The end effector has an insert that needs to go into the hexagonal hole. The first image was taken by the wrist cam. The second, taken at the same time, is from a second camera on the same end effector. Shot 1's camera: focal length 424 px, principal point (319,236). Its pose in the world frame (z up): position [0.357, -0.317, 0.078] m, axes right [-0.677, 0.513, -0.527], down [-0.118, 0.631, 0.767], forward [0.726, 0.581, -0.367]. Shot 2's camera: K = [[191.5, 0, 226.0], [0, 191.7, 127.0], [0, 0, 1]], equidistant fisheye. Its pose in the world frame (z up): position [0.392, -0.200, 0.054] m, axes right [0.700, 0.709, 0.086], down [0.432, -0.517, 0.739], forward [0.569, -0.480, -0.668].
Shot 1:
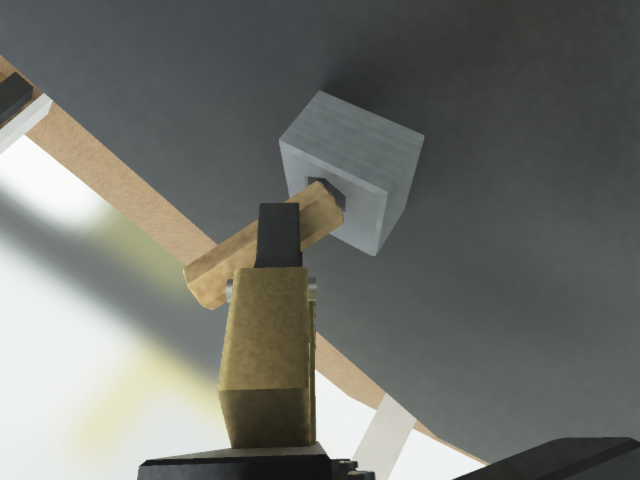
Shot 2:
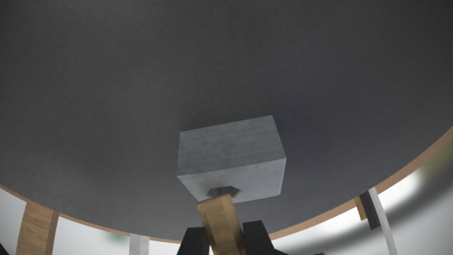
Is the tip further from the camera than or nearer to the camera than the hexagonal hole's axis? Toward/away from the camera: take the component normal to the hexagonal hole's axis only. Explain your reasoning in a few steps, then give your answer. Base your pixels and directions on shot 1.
Shot 1: tip at (332,201), hexagonal hole at (325,194)
Shot 2: tip at (212,197), hexagonal hole at (223,193)
Let g be the gap along the axis, d the offset away from shot 1's camera, and s the offset to the right in shot 1
s ≈ 2.8 mm
In shot 1 it looks 0.4 mm out along the axis: 0.89 g + 0.45 d - 0.01 s = 0.4
In shot 2 it looks -4.5 mm across the axis (right is positive): 0.98 d + 0.17 s = -4.5
Solving: g = 3.0 mm, d = -5.1 mm
Answer: nearer

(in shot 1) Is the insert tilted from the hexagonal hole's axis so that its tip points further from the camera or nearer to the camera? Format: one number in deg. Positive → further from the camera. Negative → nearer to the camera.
-18

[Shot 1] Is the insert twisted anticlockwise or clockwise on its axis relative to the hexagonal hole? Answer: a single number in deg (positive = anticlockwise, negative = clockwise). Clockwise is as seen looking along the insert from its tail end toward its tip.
-3

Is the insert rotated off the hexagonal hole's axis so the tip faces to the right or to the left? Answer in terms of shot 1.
right

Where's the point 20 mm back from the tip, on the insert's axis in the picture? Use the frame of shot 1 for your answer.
(271,241)

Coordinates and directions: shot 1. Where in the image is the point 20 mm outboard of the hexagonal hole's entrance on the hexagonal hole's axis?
(287,247)

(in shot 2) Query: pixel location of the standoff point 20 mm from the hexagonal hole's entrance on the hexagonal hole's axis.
(227,240)

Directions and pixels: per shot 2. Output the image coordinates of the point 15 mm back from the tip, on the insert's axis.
(224,232)

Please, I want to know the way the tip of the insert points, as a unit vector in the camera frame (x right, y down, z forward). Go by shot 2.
[-0.30, -0.91, 0.28]

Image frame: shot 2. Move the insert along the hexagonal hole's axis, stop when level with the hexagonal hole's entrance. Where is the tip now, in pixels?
(212,191)

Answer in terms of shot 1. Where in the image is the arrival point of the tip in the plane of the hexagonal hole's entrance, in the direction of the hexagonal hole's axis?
(337,193)
